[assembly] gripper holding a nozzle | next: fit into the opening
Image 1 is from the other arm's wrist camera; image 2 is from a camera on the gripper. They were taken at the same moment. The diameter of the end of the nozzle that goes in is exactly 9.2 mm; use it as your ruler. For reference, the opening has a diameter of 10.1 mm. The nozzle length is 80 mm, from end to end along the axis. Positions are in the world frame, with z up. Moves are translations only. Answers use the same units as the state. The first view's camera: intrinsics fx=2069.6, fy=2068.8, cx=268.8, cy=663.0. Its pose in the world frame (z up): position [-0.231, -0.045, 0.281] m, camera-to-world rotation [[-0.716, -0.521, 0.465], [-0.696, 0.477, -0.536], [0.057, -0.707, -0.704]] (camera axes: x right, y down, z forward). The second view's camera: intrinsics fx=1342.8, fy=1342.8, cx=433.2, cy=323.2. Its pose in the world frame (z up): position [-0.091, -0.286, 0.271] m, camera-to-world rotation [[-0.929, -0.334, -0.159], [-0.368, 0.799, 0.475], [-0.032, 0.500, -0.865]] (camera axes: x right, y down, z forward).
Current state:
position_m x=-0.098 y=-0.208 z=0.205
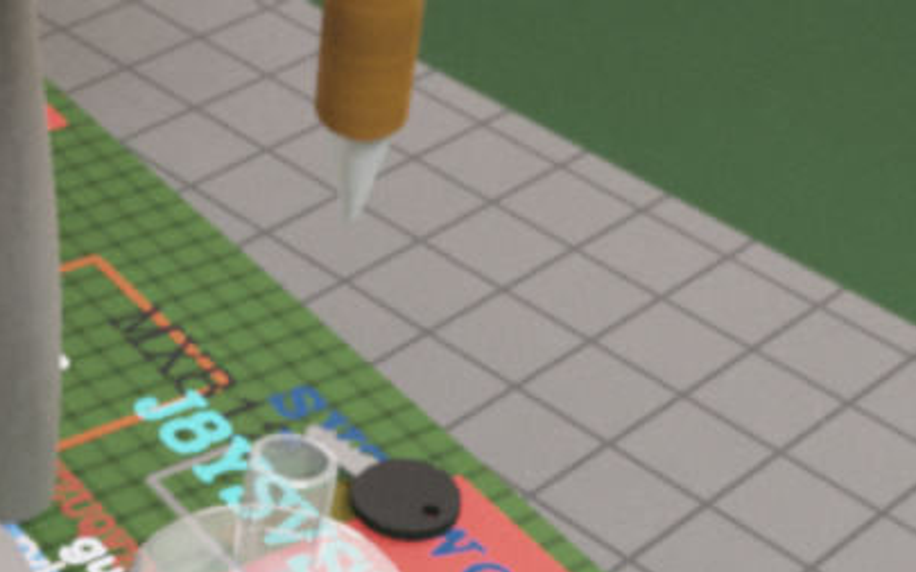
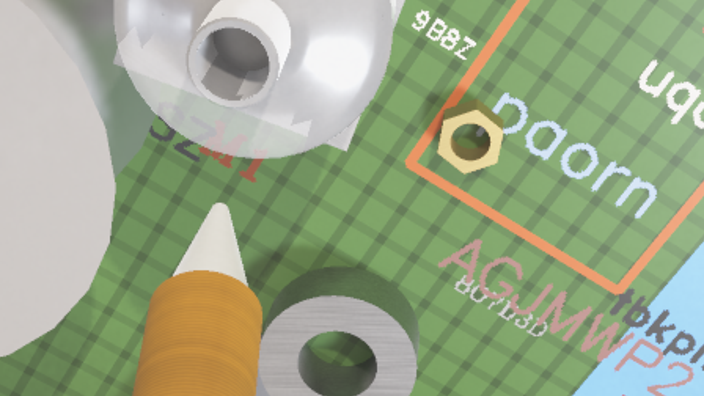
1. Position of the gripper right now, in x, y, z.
x=-0.098 y=-0.208 z=0.205
